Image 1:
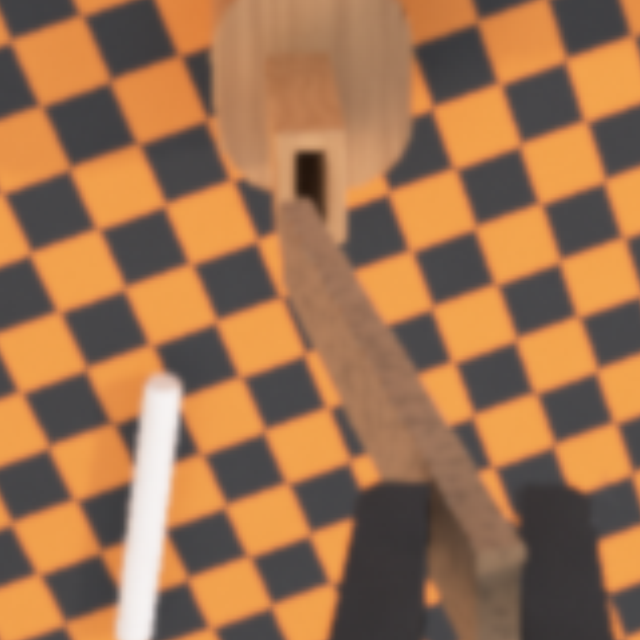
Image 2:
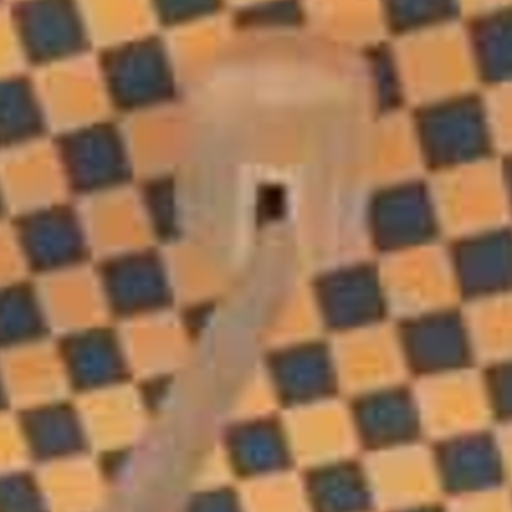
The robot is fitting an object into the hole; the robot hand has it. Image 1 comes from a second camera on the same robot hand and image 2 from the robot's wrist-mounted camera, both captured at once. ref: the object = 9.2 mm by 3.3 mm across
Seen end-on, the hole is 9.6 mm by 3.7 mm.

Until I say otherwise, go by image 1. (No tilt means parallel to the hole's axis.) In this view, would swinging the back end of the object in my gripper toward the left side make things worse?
No
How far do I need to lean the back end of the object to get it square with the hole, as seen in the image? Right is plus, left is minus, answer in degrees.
-8.8°
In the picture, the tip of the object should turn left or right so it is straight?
right
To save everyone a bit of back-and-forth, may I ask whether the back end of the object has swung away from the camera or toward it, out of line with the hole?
Toward
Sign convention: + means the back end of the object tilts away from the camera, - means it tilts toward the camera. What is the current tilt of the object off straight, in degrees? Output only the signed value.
-5.0
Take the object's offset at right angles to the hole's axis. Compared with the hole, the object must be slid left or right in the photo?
Right
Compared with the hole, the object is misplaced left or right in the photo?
Left
